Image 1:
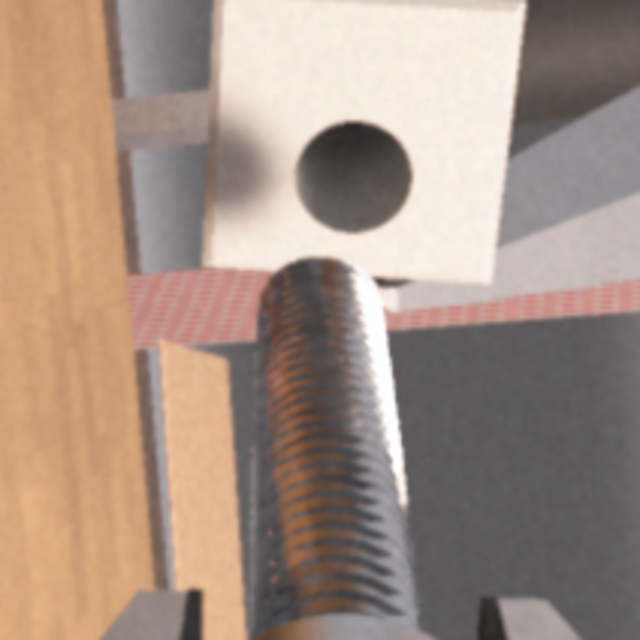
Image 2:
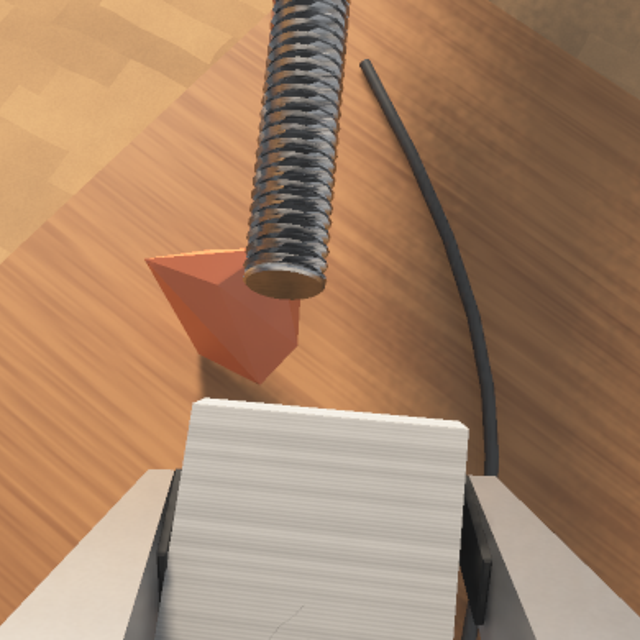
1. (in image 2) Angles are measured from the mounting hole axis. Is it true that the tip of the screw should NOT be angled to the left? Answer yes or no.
no
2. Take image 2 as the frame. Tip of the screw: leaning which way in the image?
Right
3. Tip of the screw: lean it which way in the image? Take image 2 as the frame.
Left
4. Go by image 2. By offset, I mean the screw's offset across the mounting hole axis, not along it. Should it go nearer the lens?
Yes
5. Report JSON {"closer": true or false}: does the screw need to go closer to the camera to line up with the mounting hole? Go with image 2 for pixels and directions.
{"closer": true}
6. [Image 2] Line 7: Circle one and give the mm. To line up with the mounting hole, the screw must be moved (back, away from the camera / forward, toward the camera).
Forward, toward the camera, 6 mm
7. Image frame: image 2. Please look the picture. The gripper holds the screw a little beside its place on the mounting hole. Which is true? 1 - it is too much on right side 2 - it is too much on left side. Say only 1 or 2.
2
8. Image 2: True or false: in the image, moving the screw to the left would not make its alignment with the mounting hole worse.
False
